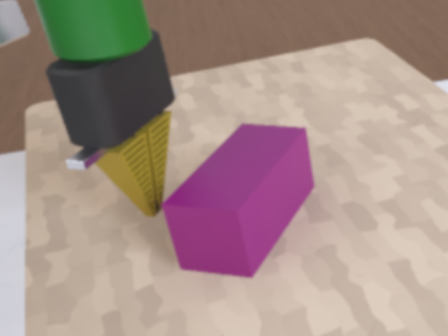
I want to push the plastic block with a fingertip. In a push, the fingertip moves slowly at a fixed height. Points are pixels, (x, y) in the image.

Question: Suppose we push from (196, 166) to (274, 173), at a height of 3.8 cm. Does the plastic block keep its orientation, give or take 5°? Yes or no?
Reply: No
